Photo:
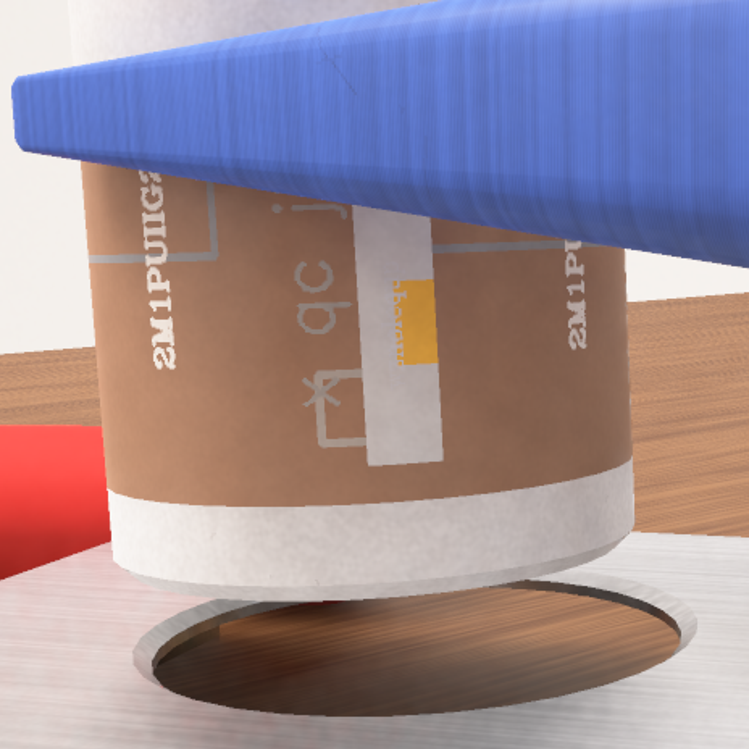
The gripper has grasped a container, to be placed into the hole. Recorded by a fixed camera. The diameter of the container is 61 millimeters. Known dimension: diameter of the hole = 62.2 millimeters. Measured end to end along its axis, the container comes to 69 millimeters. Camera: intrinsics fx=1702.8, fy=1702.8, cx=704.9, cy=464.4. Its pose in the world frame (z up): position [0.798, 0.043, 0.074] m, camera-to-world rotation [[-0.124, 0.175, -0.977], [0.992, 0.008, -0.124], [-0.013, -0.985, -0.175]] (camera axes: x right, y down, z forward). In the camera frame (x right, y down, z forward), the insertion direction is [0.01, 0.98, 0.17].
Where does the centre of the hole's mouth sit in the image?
(422, 628)

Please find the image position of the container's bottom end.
(381, 549)

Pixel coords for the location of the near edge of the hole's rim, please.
(429, 708)

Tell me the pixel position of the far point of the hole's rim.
(417, 569)

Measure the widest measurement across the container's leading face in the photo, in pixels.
486 px

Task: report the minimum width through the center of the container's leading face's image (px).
86 px

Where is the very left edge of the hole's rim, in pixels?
(153, 645)

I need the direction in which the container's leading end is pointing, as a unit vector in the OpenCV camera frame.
[0.03, 0.99, 0.14]

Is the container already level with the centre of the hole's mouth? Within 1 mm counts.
no

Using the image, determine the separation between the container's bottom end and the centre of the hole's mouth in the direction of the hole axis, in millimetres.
9.3 mm

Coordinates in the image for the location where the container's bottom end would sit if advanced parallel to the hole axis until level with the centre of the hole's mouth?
(385, 624)

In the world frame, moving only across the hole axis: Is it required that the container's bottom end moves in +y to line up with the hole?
yes

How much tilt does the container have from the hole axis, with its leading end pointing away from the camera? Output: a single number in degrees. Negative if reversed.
-2

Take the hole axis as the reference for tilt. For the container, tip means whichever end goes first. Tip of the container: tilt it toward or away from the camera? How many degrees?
Away, 2°

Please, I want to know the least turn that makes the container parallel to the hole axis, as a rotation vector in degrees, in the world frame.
[-1, 2, 0]

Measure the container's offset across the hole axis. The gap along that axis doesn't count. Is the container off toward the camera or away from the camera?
away from the camera

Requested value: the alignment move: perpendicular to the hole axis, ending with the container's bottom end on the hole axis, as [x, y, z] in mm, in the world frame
[1.6, 5.1, 0.0]

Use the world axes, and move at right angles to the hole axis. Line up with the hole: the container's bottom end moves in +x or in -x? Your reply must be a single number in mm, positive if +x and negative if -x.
1.6

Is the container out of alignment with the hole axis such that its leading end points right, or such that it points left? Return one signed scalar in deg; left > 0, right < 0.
-1

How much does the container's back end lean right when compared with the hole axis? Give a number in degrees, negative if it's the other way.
-1

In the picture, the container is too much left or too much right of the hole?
Too much left

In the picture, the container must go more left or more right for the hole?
More right

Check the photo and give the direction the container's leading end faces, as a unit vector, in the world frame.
[0.03, 0.02, -1.00]
